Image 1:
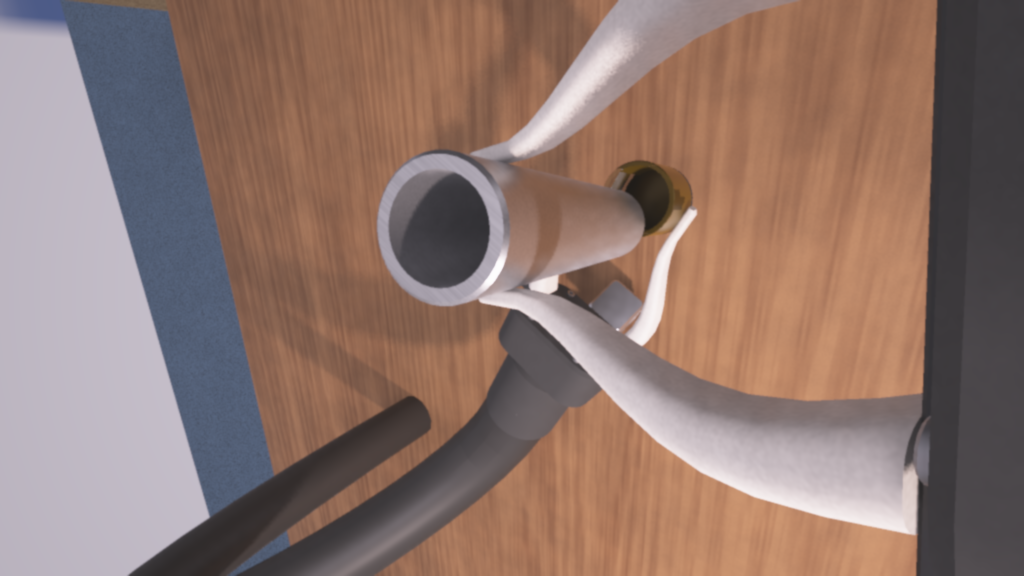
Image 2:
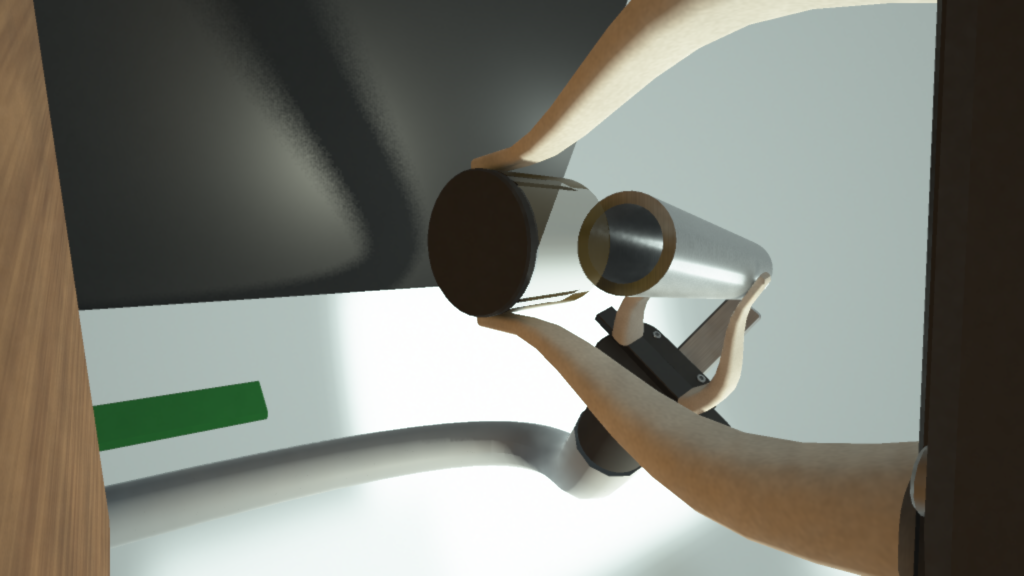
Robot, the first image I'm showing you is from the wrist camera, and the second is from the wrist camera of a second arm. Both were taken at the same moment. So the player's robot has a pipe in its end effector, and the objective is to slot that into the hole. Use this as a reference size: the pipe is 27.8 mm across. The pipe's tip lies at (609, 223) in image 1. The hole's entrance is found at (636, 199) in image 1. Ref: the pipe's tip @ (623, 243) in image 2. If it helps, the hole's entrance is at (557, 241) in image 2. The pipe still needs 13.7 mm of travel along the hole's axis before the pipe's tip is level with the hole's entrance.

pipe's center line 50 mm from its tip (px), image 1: (572, 225)
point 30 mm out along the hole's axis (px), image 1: (608, 198)
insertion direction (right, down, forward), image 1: [0.54, -0.13, 0.83]
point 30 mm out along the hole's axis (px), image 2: (618, 239)
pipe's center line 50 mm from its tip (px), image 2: (685, 257)
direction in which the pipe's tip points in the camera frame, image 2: [-0.60, -0.02, -0.80]
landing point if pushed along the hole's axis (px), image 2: (594, 244)
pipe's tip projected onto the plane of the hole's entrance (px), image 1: (622, 223)
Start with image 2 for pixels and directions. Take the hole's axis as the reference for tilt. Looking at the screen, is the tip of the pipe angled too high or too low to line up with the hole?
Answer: Too high
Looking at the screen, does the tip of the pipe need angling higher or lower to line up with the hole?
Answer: Lower
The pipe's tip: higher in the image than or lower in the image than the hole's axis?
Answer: lower
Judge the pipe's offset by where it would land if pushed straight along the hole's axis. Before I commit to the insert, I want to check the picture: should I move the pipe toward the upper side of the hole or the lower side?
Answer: Move it toward the upper side in the picture.
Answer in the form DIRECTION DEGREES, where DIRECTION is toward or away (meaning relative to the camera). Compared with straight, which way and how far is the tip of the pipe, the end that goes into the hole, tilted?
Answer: toward 6
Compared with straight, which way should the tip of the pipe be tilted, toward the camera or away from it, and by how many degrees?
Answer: Away from the camera, 6°
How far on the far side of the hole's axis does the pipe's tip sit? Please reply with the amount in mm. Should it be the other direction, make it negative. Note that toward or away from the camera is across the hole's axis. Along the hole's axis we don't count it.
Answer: -11.4
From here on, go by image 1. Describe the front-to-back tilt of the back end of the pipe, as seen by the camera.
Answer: Leaning toward the camera
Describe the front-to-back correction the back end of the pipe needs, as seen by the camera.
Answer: Leaning away from the camera
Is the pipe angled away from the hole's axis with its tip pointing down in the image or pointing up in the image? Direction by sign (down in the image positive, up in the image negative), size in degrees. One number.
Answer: +1
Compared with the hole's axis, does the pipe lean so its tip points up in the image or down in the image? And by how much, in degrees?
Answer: down, 1°
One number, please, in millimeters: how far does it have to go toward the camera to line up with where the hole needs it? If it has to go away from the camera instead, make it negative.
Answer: +5.9 mm
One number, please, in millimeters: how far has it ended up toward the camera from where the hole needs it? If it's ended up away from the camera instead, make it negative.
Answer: -5.9 mm
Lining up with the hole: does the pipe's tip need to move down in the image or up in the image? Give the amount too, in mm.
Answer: up, 9.9 mm
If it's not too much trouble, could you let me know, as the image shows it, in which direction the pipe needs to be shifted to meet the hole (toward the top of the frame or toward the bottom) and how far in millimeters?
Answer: Toward the top of the frame, 9.9 mm
